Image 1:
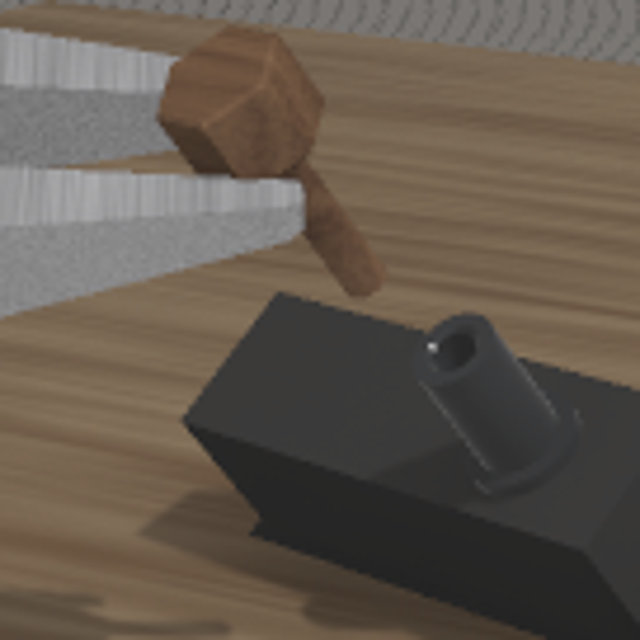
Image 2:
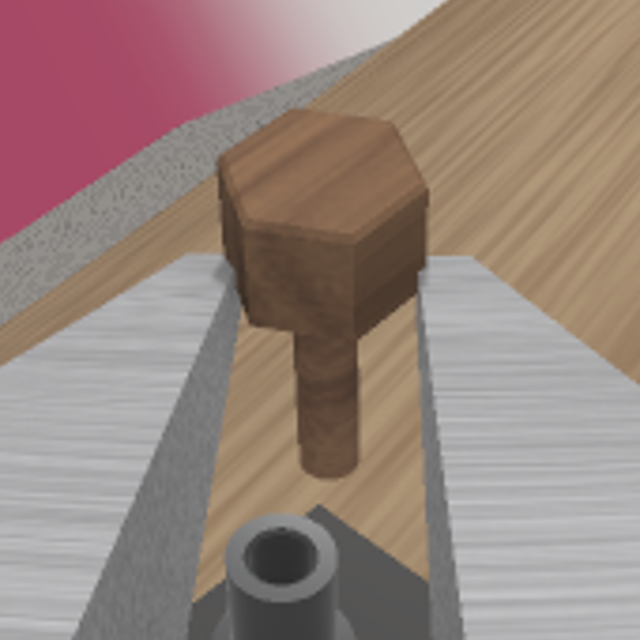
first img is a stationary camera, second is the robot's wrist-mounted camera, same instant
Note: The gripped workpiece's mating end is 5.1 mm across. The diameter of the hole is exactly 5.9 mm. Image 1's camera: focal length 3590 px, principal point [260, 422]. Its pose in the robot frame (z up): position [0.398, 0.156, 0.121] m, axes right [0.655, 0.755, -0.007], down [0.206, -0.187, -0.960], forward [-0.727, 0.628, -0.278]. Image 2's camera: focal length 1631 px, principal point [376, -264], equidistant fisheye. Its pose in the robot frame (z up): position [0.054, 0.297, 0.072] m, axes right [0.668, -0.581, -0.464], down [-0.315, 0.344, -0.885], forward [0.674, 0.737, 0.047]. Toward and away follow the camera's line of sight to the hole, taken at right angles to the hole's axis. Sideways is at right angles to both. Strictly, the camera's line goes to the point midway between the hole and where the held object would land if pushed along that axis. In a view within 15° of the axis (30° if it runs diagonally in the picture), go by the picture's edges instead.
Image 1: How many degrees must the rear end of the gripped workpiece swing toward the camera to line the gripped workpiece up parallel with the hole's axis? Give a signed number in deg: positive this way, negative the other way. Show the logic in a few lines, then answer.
If it were straight, the gripped workpiece would be seen about 52° from end-on
It's seen about 54° from end-on
Its rear end leans 54 - 52 = 2° away from the camera, so its tip points toward the camera
Answer: 2

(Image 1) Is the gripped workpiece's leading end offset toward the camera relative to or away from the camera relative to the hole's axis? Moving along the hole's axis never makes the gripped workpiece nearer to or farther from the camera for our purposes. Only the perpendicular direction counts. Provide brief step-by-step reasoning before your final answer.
Image 1: tip at [366, 281], hole at [452, 348]
Image 2: tip at [329, 457], hole at [281, 556]
Let g be the gap along the axis, d the offset away from image 1's camera, and s the offset to the right in image 1
s ≈ -3.2 mm
In image 1 it looks 11.5 mm out along the axis: 0.77 g + 0.63 d = 11.5
In image 2 it looks 4.3 mm across the axis (right is positive): -0.95 d - 0.32 s = 4.3
Solving: g = 17.8 mm, d = -3.4 mm
Answer: Toward

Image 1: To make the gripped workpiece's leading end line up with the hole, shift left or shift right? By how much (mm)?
Right, 3.2 mm

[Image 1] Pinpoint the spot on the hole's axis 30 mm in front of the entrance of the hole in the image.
[323, 175]

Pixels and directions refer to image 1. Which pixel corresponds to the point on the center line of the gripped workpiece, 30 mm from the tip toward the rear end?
[229, 93]

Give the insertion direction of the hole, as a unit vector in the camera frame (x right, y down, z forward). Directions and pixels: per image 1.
[0.49, 0.61, 0.62]

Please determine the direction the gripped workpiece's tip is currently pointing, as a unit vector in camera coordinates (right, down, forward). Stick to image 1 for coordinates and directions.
[0.49, 0.63, 0.60]

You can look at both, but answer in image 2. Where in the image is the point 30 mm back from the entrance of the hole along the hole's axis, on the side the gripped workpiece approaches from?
[275, 345]

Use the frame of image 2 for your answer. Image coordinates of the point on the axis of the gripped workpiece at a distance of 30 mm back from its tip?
[321, 200]

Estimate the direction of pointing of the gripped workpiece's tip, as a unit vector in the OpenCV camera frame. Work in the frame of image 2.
[0.00, 0.90, 0.44]

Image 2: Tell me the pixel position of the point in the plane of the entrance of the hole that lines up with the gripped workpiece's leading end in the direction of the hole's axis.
[328, 572]

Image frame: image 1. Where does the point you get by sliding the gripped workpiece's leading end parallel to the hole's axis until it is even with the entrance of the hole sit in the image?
[441, 381]
